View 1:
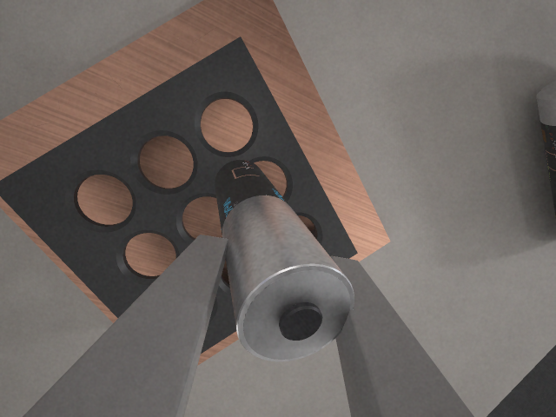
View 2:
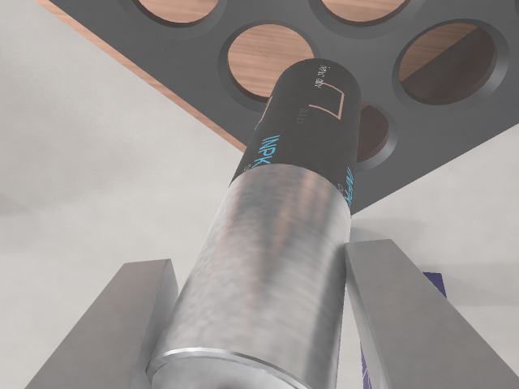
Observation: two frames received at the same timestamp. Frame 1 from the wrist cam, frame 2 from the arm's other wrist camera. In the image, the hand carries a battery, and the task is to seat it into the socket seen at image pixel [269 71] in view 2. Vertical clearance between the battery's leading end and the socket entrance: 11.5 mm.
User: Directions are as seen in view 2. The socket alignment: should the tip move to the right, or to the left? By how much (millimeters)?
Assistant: 10.6 mm left
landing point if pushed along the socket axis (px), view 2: [316, 71]
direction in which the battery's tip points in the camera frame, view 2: [0.22, -0.60, 0.77]
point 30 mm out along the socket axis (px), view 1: [277, 200]
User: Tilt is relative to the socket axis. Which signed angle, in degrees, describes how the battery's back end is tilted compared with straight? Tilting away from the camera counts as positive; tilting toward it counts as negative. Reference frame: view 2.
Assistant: -8°
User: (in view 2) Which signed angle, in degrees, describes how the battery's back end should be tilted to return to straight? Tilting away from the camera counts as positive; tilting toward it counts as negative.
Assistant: +8°
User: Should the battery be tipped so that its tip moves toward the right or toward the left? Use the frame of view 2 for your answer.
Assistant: Its tip should move toward the left.
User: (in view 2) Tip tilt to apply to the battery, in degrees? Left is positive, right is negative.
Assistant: +8°
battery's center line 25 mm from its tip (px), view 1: [252, 211]
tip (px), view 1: [240, 184]
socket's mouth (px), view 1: [264, 186]
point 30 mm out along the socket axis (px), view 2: [257, 159]
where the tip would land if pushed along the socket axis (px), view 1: [239, 180]
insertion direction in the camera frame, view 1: [-0.18, -0.23, 0.96]
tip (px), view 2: [316, 100]
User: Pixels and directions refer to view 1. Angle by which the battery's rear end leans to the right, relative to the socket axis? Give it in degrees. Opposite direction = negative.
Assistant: +5
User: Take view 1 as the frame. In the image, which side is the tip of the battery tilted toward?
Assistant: Left
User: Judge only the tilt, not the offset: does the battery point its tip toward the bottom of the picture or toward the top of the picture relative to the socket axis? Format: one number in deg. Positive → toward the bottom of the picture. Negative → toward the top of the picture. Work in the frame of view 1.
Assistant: -10
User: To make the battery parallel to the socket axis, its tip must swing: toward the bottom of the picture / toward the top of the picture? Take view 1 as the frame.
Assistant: down
